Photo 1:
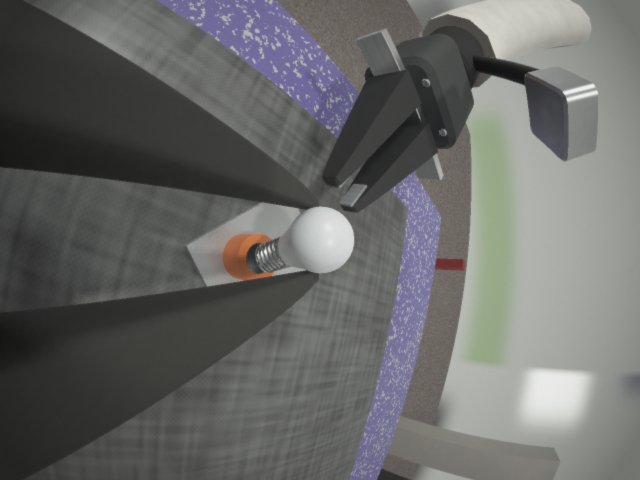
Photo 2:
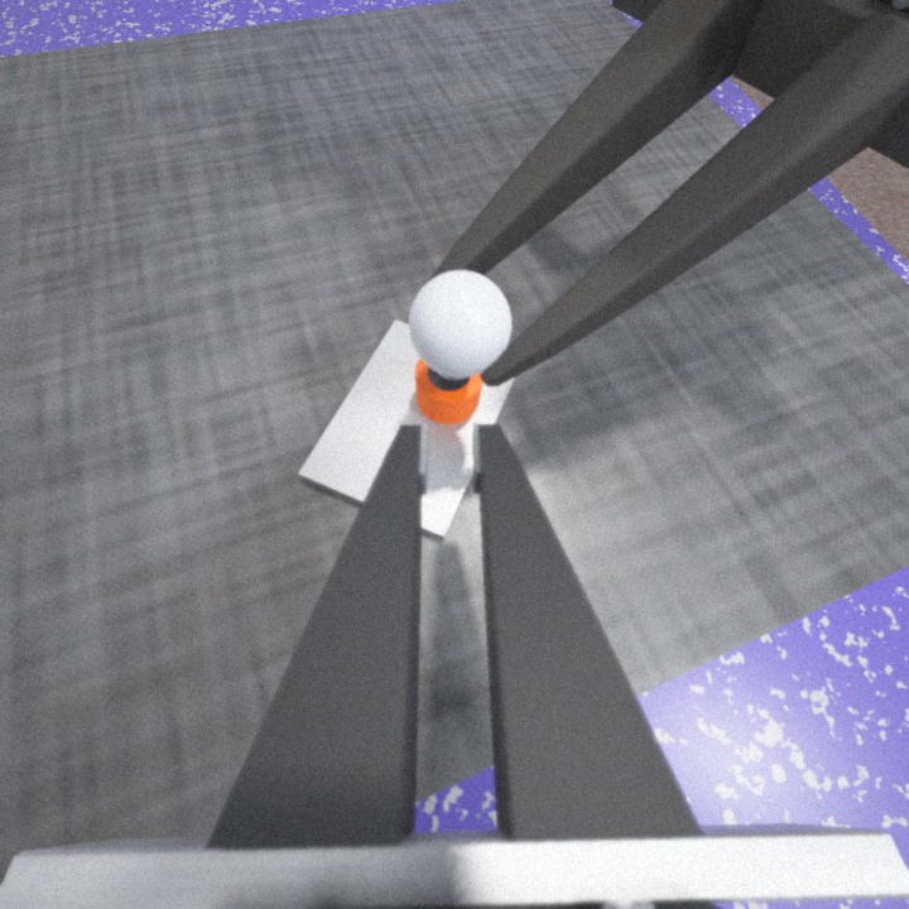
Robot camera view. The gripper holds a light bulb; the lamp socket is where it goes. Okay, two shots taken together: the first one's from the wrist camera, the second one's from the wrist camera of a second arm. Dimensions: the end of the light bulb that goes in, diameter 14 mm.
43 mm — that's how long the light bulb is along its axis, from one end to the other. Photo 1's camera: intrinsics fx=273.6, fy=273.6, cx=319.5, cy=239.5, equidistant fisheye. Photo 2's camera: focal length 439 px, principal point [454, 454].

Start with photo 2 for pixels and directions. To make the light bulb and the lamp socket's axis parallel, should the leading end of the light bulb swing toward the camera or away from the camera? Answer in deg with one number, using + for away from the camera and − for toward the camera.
-20
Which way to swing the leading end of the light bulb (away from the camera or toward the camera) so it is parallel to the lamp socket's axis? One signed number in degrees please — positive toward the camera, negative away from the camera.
20
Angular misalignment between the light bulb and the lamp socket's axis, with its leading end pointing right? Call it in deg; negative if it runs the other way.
-2
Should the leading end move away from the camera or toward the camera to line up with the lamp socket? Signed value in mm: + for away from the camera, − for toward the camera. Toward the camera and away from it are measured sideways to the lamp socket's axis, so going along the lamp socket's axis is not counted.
-0.6
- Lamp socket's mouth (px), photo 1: [259, 258]
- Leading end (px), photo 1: [265, 258]
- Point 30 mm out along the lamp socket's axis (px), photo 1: [303, 262]
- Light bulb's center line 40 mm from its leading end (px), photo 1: [342, 232]
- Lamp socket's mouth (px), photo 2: [449, 372]
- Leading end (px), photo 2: [453, 359]
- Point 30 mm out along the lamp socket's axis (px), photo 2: [453, 308]
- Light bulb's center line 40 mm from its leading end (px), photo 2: [462, 310]
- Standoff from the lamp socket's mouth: 6.4 mm
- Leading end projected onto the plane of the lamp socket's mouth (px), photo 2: [452, 371]
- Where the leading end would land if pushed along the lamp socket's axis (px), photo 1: [257, 257]
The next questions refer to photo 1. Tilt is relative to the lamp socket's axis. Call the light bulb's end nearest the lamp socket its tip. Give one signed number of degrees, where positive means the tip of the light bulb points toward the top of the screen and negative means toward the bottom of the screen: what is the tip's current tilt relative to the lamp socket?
-18
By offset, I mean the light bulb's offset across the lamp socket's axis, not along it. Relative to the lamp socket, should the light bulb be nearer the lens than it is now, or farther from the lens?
Farther
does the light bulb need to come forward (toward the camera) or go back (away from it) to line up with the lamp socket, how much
back, 1.2 mm
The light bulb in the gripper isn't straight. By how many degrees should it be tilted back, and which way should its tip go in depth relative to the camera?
11°, tip away from the camera
